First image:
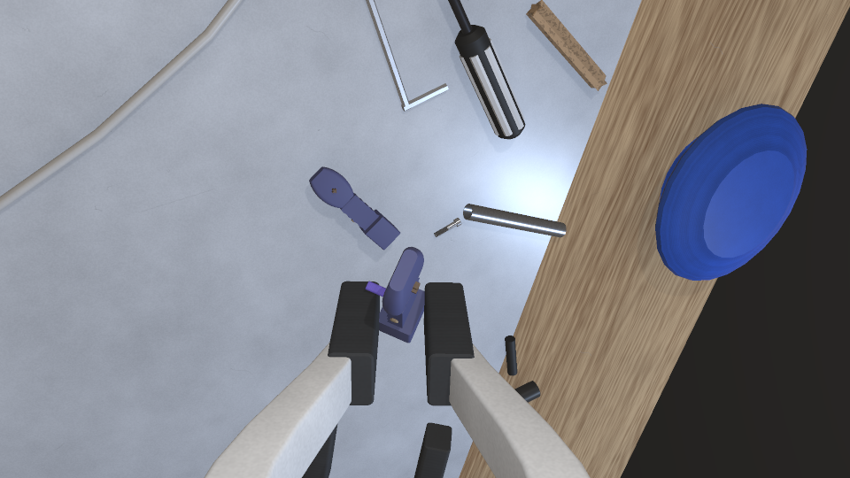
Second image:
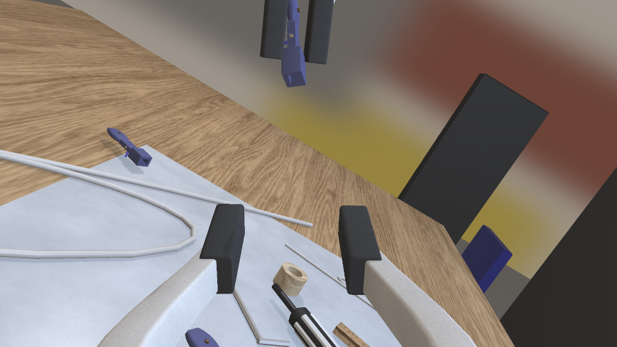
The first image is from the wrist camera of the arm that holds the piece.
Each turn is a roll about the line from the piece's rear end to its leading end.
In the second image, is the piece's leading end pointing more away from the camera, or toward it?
toward
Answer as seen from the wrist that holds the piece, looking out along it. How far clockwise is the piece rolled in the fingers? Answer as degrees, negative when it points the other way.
+23
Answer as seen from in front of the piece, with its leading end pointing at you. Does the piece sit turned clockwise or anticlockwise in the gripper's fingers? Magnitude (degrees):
23° anticlockwise
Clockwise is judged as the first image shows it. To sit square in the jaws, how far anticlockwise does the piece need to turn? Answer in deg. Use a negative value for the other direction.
+23
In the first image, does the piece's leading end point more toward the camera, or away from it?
away
